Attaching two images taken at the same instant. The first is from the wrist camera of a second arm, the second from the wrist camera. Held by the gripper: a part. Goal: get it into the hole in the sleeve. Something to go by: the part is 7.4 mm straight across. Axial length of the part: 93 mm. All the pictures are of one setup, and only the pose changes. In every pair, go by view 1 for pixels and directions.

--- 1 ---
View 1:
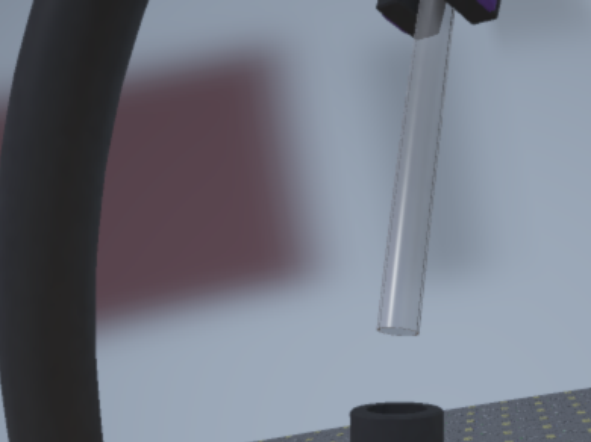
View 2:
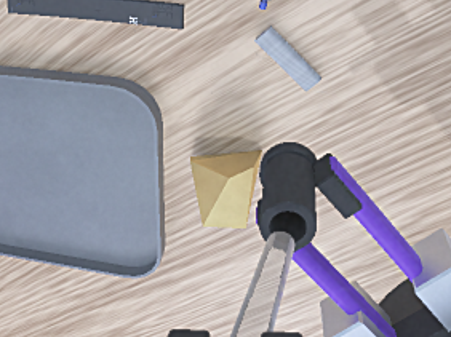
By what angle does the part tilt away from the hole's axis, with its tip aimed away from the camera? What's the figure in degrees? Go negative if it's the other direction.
-14

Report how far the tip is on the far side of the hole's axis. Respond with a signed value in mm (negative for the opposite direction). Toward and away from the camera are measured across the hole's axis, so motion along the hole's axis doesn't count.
3.0
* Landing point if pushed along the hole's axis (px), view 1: (398, 405)
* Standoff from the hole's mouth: 12.9 mm

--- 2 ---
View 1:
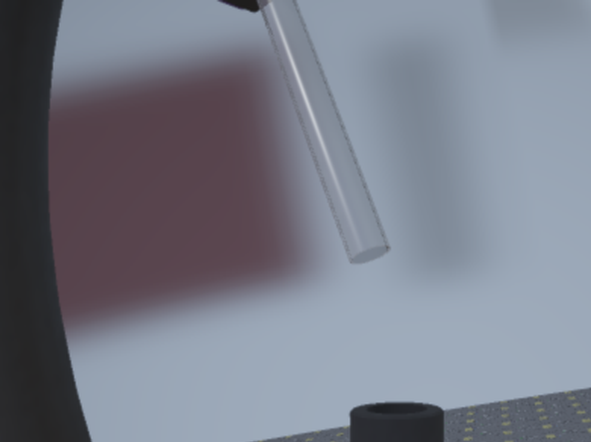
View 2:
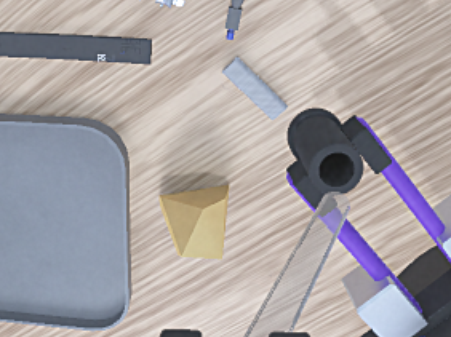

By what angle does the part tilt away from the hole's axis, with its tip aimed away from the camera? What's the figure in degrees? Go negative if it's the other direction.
-14

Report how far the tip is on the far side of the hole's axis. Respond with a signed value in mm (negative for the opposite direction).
3.5
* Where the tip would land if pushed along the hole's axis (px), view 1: (371, 405)
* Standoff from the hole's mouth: 26.2 mm

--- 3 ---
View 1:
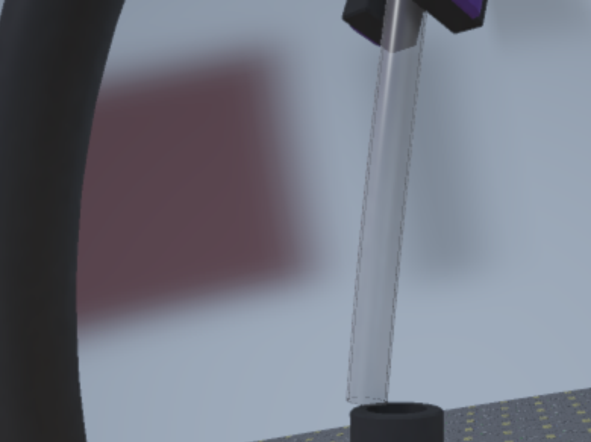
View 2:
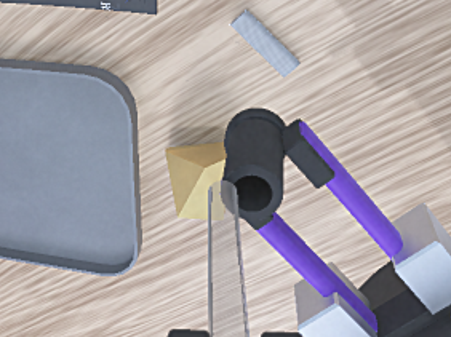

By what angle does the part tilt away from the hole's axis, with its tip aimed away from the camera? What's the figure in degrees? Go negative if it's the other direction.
2

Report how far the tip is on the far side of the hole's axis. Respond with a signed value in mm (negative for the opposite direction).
5.3
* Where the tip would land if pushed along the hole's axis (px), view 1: (366, 404)
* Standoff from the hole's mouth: 0.5 mm

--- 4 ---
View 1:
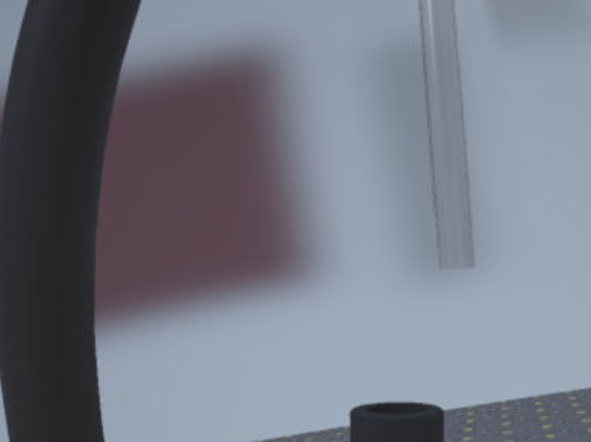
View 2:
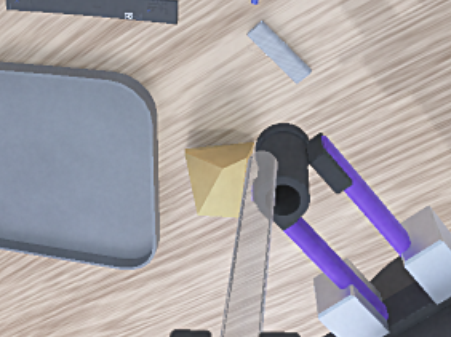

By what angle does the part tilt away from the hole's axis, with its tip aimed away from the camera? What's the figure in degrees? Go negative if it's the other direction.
2

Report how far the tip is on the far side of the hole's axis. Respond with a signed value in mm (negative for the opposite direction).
21.6
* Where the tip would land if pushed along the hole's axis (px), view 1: (456, 391)
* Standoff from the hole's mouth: 24.6 mm

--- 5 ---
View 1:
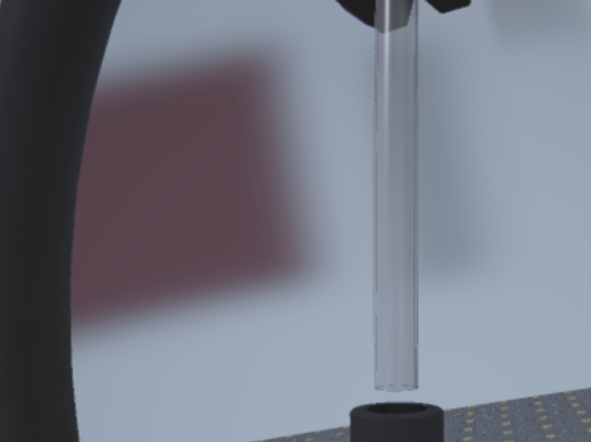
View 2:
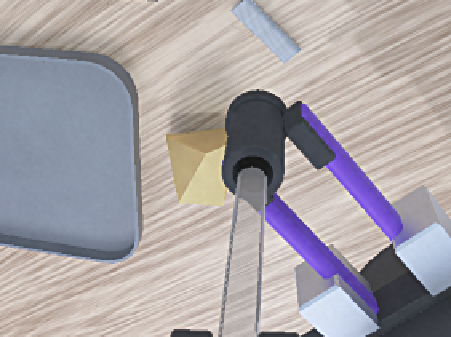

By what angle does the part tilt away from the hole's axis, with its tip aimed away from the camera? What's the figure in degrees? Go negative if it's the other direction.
0

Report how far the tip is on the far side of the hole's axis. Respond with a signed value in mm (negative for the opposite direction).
0.0
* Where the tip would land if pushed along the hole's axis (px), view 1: (396, 408)
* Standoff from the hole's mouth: 3.5 mm

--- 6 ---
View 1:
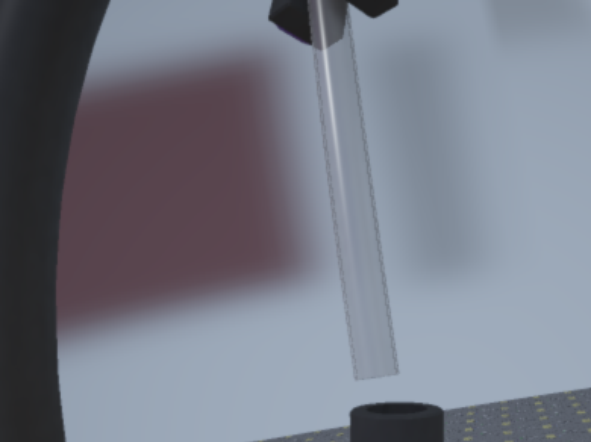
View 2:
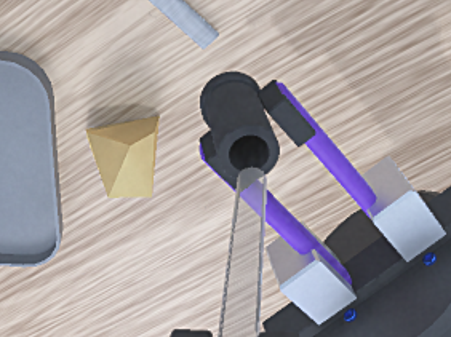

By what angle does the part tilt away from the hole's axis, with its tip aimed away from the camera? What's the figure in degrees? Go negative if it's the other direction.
-8

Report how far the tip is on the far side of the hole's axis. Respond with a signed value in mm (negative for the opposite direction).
-3.3
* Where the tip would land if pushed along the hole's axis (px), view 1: (377, 412)
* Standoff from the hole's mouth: 5.8 mm
